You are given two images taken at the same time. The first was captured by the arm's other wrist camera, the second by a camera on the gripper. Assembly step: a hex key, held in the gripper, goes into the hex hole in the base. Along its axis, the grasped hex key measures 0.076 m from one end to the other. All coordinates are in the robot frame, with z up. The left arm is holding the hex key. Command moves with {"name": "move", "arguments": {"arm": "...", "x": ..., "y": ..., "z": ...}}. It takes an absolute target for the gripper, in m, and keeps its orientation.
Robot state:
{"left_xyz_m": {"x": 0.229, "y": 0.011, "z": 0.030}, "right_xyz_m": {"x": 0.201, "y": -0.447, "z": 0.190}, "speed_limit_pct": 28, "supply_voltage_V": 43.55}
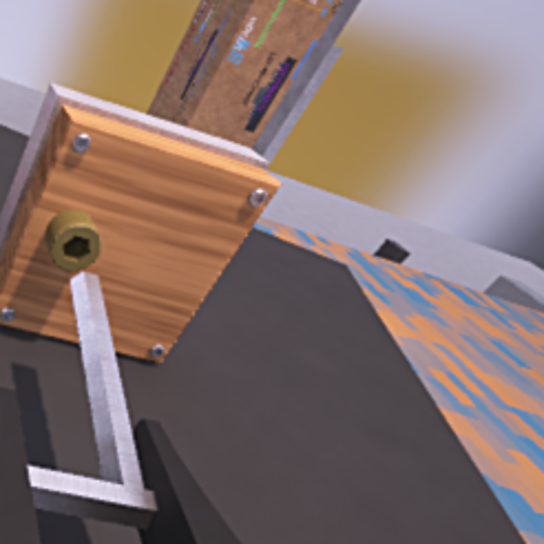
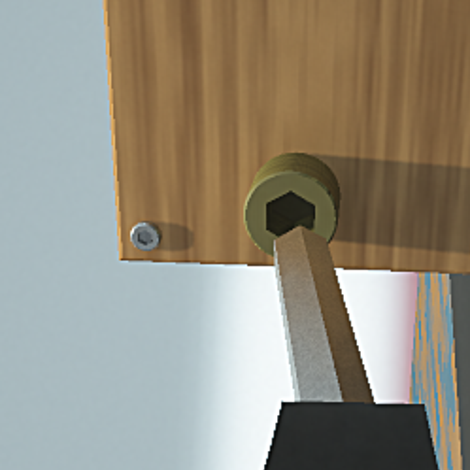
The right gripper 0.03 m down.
{"name": "move", "arguments": {"arm": "right", "x": 0.201, "y": -0.447, "z": 0.160}}
